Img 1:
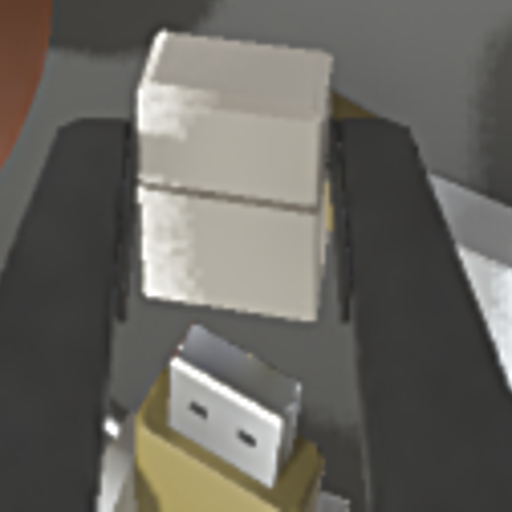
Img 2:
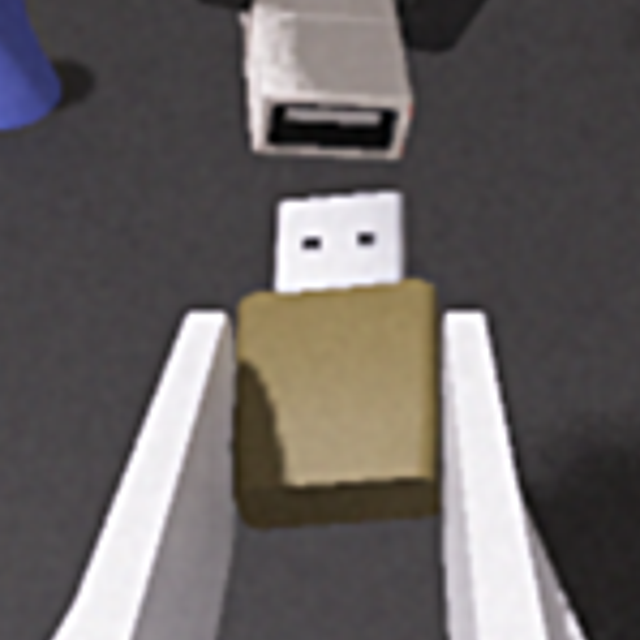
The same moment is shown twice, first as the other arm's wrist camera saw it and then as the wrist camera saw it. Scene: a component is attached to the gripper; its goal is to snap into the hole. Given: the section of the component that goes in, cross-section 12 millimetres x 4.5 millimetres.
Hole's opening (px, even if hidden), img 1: x=236, y=273
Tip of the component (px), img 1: x=236, y=370
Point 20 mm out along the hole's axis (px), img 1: x=236, y=423
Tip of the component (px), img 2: x=343, y=210
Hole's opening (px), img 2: x=332, y=127
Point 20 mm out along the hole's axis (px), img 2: x=350, y=261
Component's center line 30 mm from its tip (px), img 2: x=338, y=472
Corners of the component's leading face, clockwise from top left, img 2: x=279, y=201, x=400, y=190, x=406, y=219, x=287, y=230
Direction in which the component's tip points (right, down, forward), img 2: [0.00, -0.82, 0.58]
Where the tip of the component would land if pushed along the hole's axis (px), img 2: x=332, y=127
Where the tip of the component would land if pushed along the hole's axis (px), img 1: x=236, y=273
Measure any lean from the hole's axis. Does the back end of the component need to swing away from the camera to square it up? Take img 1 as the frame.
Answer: No
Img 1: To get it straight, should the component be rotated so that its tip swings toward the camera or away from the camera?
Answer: Away from the camera
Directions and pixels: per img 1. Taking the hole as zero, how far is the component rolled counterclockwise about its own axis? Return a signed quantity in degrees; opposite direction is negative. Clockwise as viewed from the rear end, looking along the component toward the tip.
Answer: 17.4
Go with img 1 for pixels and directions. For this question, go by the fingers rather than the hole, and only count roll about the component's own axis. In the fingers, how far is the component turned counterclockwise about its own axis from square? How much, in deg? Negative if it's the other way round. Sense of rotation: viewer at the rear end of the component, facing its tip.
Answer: 8.2
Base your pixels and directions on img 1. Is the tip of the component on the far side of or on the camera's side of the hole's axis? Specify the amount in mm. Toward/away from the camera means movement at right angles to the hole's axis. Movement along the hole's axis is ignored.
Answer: 0.0 mm
